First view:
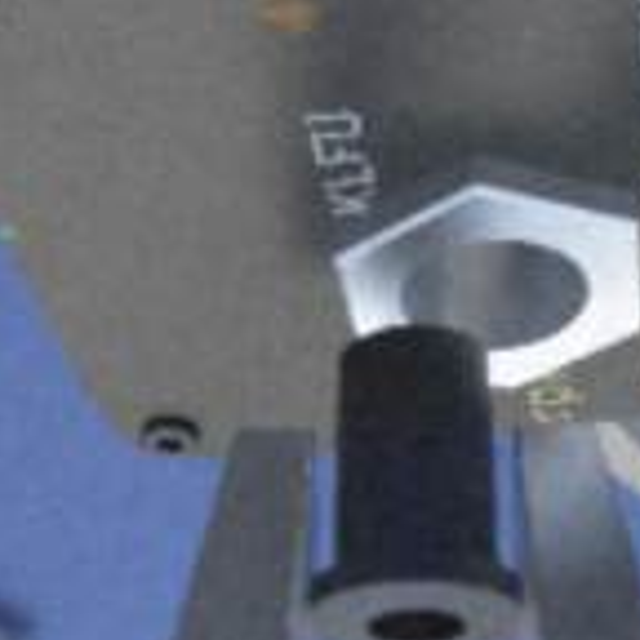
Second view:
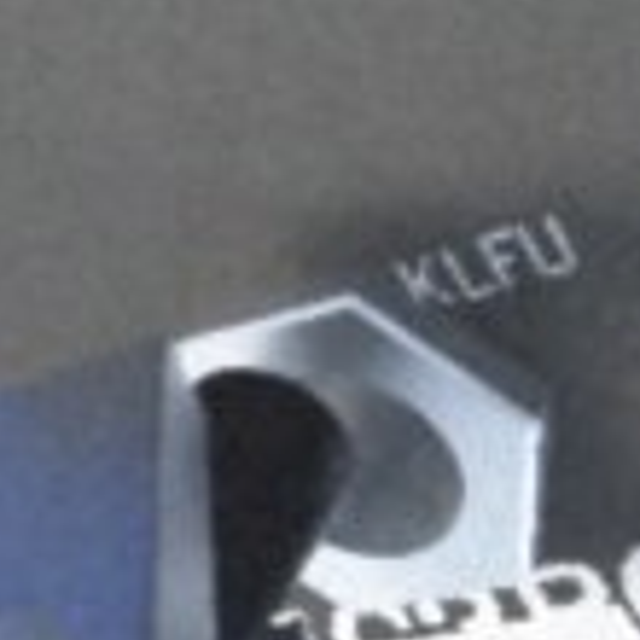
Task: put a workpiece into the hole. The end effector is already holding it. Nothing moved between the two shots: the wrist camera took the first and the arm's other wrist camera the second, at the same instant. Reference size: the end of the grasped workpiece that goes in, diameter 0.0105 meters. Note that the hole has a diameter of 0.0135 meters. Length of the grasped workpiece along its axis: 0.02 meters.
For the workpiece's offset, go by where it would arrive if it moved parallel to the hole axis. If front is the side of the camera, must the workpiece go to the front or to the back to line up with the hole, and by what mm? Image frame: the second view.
To the back, 4 mm.

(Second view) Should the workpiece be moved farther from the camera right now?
Yes
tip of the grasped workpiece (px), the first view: (414, 365)
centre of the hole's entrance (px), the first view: (495, 298)
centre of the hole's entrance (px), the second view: (350, 469)
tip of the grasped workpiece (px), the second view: (266, 445)
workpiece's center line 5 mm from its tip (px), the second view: (226, 503)
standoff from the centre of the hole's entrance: 5 mm
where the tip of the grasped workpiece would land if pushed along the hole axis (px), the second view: (300, 390)
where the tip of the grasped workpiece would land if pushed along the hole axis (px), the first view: (412, 307)

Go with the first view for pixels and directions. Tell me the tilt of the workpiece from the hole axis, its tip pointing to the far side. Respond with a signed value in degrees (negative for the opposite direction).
-1

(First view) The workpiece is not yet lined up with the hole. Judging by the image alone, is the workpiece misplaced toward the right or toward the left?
Toward the left

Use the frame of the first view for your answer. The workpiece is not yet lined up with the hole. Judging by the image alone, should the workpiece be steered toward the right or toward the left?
Toward the right
